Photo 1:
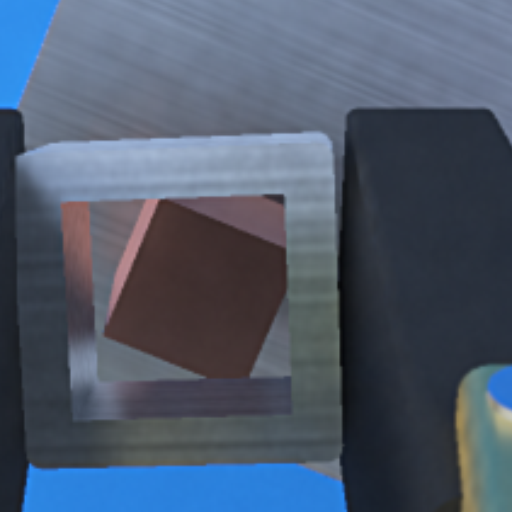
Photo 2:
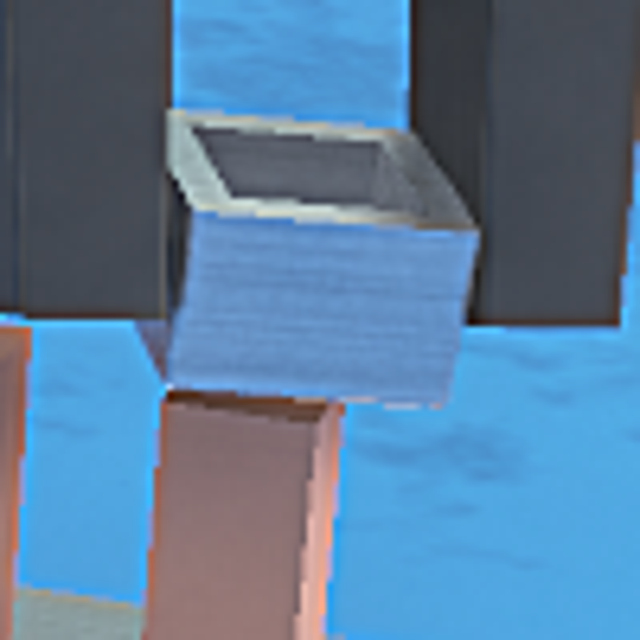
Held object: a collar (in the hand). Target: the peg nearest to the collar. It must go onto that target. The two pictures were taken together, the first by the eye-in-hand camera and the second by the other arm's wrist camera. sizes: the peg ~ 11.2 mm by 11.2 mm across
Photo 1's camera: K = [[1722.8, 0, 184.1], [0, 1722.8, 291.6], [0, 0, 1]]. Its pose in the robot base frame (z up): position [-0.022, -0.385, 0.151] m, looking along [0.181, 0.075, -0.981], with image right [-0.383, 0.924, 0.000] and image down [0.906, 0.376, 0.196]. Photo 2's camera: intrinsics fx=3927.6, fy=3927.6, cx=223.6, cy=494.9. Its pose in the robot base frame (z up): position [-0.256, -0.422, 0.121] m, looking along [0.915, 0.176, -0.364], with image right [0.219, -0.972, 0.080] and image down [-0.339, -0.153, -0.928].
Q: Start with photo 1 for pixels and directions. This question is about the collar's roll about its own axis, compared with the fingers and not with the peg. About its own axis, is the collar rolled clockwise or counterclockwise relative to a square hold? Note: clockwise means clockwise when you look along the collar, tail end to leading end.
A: counterclockwise
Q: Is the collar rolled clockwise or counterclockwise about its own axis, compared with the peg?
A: counterclockwise
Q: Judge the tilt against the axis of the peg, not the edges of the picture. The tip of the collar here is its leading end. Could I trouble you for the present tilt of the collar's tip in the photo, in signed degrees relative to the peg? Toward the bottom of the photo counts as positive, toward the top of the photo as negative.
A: +3°
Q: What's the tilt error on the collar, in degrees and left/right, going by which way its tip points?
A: 4° right
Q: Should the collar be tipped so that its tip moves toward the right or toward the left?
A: Its tip should move toward the left.
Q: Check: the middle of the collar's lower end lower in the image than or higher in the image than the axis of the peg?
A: higher
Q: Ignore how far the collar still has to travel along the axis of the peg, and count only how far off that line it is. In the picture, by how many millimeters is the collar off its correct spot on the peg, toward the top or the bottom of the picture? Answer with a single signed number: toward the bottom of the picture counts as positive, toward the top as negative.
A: -1.9 mm
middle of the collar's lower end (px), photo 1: (191, 281)
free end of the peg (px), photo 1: (201, 295)
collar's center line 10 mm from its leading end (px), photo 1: (180, 302)
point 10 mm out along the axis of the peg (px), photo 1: (203, 325)
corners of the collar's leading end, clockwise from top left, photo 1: (41, 143), (331, 131), (340, 418), (56, 426)
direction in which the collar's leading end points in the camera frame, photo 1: [0.08, -0.14, 0.99]
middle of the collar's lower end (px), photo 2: (275, 342)
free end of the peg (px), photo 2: (255, 387)
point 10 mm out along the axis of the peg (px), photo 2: (267, 253)
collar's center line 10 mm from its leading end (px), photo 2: (300, 209)
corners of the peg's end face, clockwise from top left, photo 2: (196, 352), (348, 374), (317, 425), (160, 401)
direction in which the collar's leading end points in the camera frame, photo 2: [-0.16, 0.90, 0.40]
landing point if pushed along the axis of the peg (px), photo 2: (271, 397)
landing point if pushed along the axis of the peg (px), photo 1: (191, 270)
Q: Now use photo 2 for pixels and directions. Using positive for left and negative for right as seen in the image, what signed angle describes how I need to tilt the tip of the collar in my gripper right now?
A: -5°
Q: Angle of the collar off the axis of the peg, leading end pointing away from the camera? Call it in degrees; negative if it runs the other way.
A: 2
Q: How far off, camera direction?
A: 1.7 mm too close to the camera.
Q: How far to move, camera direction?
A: 1.7 mm away from the camera.
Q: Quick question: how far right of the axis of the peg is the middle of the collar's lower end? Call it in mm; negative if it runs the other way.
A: 1.1
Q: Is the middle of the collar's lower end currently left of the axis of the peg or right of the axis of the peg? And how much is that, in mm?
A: 1.1 mm right
